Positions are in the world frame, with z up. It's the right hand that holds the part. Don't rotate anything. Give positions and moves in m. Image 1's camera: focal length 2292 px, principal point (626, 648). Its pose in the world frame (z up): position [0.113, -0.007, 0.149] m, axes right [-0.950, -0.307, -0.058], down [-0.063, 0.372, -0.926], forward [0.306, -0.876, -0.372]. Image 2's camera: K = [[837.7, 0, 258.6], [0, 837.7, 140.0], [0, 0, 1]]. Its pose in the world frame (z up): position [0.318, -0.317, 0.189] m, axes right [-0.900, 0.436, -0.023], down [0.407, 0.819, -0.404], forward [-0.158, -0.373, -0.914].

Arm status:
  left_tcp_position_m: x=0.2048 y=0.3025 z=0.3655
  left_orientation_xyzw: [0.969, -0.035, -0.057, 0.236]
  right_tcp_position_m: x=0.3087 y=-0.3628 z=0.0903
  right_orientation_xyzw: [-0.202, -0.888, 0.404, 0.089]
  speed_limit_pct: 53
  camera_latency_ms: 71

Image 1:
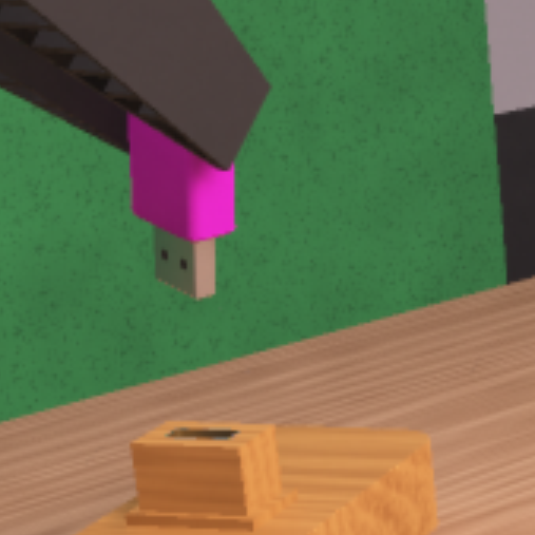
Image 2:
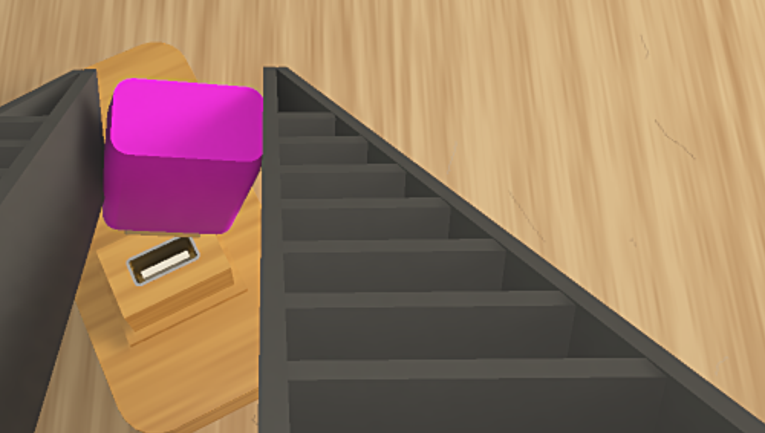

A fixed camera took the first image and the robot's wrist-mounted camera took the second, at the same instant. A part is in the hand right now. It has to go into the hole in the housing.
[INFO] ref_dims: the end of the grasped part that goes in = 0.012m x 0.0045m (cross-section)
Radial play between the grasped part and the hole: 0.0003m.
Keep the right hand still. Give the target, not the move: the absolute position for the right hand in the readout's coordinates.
x=0.3087 y=-0.3628 z=0.0903
